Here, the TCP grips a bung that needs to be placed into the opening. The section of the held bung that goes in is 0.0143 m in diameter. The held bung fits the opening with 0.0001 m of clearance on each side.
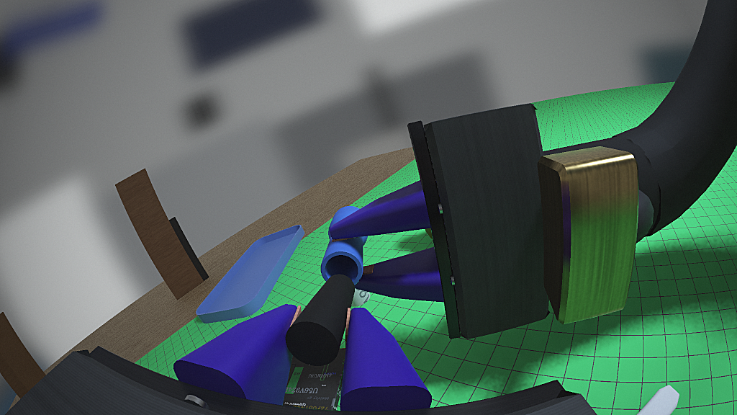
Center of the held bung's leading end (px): x=340, y=288
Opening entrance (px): x=341, y=270
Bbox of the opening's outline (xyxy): [325, 255, 358, 284]
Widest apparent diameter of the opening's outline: 33 px
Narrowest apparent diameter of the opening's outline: 30 px
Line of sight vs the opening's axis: 26°
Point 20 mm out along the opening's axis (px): x=337, y=293
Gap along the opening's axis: 8 mm
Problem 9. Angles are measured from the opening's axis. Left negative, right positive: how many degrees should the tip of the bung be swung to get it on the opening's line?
-7°
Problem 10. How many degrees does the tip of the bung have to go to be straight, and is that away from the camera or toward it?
5°, toward the camera
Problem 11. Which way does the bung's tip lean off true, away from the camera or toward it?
Away
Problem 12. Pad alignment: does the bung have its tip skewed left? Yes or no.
No
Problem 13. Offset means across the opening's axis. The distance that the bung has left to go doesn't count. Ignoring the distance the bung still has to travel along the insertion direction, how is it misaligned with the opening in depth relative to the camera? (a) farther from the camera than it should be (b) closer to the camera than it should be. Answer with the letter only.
a
